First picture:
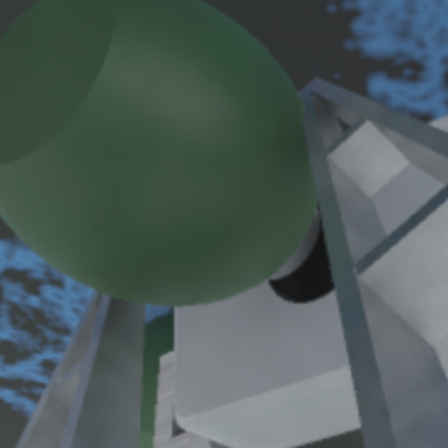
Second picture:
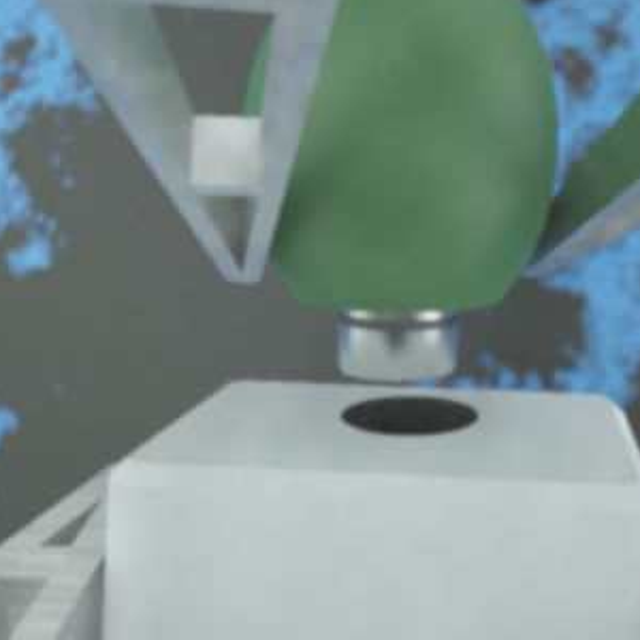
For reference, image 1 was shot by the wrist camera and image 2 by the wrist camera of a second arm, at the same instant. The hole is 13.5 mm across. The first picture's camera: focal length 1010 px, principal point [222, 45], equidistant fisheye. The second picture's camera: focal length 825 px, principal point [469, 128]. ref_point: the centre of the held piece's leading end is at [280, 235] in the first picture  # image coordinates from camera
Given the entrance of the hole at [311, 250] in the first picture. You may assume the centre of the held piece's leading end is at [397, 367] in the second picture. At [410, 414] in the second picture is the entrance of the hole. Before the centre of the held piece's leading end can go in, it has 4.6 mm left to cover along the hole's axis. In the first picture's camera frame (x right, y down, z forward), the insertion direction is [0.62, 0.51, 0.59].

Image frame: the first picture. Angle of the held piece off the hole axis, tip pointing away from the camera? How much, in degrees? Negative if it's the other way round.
0

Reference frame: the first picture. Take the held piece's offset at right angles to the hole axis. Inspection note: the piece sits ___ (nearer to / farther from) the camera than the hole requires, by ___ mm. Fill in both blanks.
Farther from, 1.6 mm

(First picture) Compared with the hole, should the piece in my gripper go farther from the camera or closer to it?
It should go closer to the camera.
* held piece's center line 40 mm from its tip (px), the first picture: [46, 77]
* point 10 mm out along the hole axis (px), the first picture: [265, 219]
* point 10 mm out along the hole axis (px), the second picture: [412, 317]
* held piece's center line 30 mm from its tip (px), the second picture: [405, 85]
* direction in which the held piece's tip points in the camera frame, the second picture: [-0.02, 1.00, -0.05]
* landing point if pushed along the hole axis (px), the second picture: [396, 411]
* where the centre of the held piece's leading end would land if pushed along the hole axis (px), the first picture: [301, 249]
